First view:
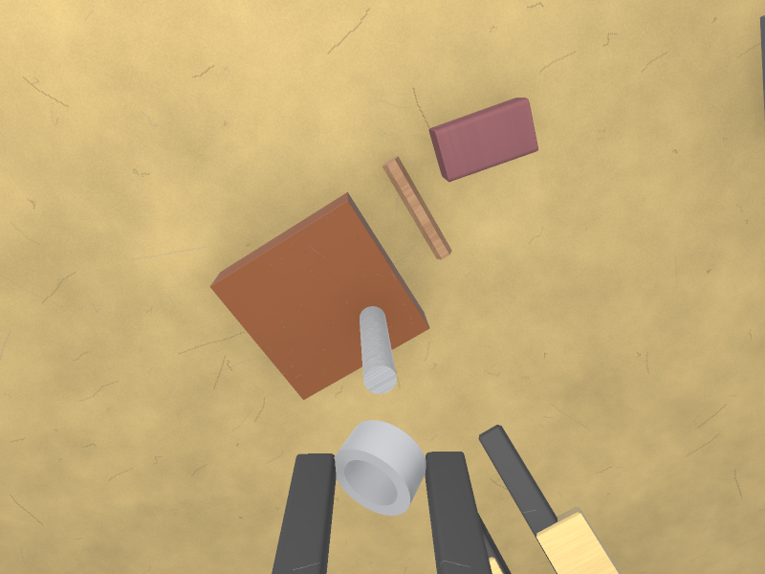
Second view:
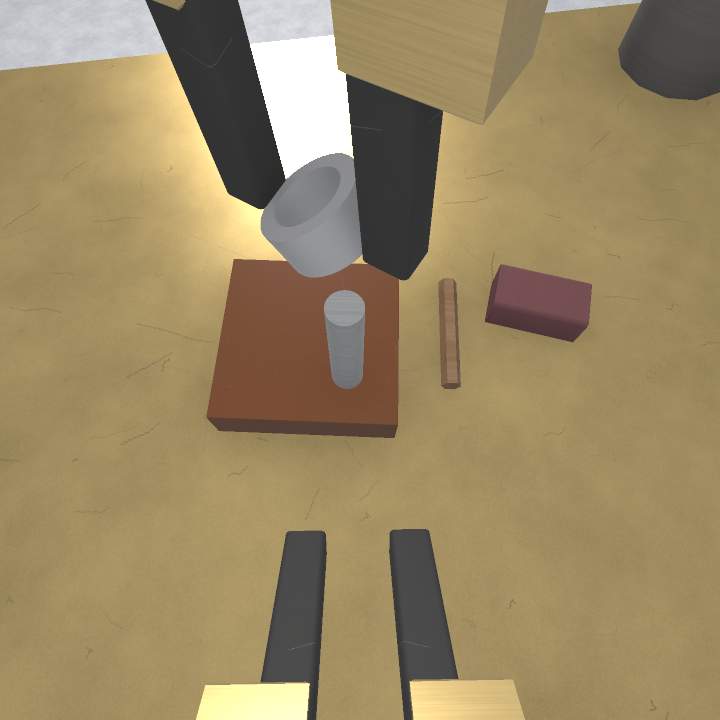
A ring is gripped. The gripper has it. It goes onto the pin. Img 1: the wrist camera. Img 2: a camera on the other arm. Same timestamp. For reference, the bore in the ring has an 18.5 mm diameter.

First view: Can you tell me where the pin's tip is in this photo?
(380, 379)
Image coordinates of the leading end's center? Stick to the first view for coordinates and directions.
(388, 451)
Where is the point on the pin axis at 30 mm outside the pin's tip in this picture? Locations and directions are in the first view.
(386, 428)
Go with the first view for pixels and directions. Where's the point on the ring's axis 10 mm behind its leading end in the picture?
(374, 475)
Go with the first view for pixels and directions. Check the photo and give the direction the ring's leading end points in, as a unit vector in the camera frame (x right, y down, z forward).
[0.45, -0.46, 0.77]
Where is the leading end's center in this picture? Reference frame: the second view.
(336, 234)
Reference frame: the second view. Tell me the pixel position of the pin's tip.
(344, 307)
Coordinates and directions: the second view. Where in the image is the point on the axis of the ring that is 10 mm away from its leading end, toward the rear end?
(314, 206)
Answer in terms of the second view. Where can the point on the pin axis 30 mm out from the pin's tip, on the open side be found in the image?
(342, 252)
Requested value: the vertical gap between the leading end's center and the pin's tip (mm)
40 mm
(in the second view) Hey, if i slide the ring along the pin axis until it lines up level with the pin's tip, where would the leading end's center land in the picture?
(341, 312)
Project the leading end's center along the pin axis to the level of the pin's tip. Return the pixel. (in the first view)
(380, 384)
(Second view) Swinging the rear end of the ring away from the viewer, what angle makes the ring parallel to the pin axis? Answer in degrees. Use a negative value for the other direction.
-12.8
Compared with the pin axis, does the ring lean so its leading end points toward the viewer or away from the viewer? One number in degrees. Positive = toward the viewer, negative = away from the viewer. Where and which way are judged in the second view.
12.8
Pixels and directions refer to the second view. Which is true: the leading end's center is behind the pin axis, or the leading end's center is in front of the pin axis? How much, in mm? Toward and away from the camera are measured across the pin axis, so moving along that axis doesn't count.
In front, 2 mm
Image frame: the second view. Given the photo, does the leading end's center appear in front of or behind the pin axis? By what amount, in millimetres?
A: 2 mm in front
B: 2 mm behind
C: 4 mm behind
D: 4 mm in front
A
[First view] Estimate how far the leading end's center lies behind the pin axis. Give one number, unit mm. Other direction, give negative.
2
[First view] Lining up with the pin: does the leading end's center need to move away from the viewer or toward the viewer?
Toward
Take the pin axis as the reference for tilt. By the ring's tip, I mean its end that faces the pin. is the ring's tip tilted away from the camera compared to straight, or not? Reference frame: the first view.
no
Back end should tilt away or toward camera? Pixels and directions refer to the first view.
toward
